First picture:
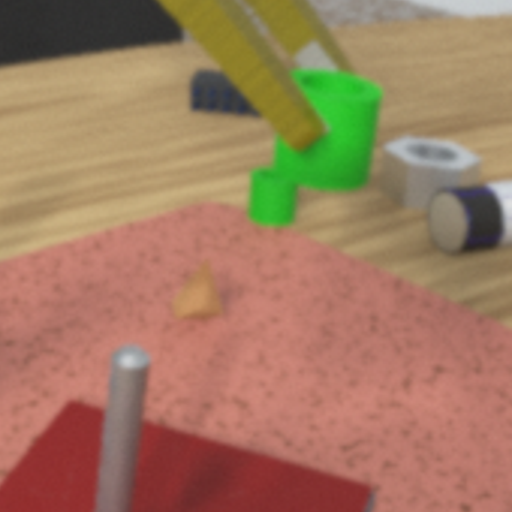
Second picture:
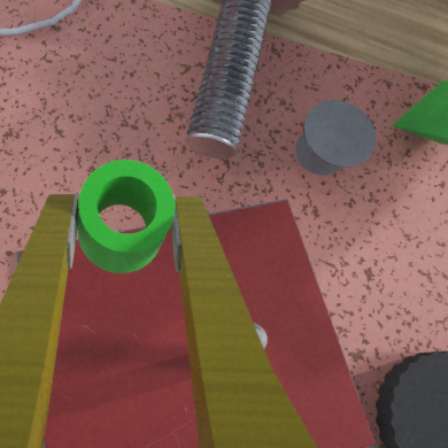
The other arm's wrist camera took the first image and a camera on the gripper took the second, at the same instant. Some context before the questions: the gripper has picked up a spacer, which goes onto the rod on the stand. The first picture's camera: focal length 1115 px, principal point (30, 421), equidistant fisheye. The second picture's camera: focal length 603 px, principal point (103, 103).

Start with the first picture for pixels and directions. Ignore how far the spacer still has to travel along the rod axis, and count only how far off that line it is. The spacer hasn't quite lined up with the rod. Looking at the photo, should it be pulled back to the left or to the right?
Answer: It should be pulled back to the left.
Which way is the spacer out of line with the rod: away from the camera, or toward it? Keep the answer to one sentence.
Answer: It is out of line away from the camera.
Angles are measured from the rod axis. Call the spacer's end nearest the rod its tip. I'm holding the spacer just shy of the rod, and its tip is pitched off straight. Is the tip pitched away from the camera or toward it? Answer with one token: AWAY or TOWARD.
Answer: AWAY
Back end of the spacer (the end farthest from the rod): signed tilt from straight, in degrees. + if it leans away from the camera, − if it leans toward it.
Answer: -2°
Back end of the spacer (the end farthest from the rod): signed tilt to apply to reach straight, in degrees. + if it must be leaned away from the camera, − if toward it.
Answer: 2°
